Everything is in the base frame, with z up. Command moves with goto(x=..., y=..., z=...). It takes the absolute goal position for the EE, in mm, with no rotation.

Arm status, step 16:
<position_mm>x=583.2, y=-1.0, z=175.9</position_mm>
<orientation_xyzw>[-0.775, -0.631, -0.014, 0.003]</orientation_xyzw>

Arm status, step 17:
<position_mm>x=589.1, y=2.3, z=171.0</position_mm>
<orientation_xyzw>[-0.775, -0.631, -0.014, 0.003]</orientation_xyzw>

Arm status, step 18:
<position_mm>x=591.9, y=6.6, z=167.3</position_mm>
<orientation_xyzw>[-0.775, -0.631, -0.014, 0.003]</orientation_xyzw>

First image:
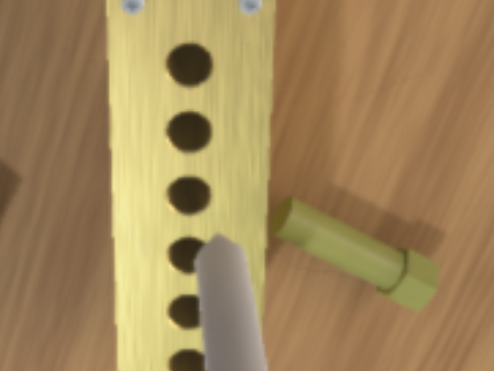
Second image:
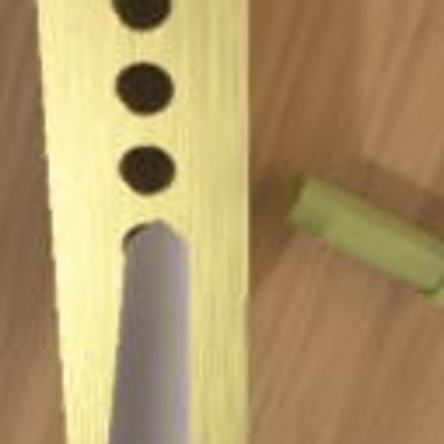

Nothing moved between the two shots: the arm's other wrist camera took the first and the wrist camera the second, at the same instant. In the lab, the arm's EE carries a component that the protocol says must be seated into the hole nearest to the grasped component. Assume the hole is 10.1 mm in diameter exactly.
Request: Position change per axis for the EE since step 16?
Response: x=8.7, y=7.6, z=-8.6

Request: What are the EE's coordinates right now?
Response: x=591.9, y=6.6, z=167.3

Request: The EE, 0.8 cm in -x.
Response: goto(x=583.9, y=6.6, z=167.3)

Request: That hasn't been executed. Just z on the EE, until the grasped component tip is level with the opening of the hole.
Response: goto(x=591.9, y=6.6, z=125.0)
